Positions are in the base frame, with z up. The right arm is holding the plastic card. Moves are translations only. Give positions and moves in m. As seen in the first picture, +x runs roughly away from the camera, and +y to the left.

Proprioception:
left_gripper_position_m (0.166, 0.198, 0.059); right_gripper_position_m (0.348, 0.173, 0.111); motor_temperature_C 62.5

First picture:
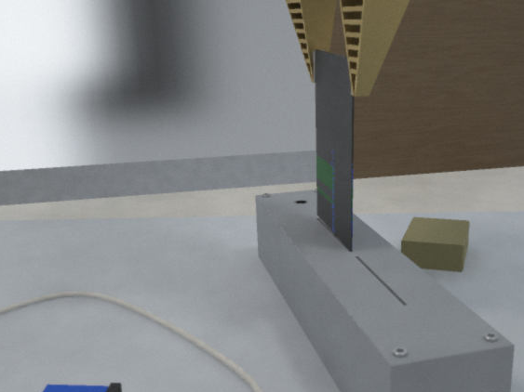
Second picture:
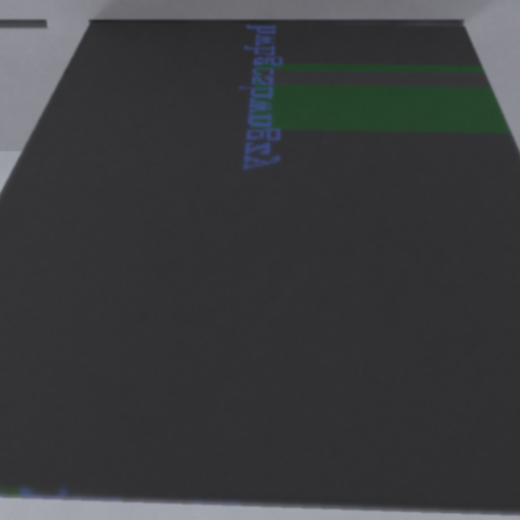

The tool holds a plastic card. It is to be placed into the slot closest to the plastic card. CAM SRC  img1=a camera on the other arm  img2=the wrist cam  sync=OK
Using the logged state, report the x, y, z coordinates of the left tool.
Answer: (0.166, 0.198, 0.059)

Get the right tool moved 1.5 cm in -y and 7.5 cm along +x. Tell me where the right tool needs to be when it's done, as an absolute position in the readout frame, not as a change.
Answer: (0.423, 0.158, 0.111)
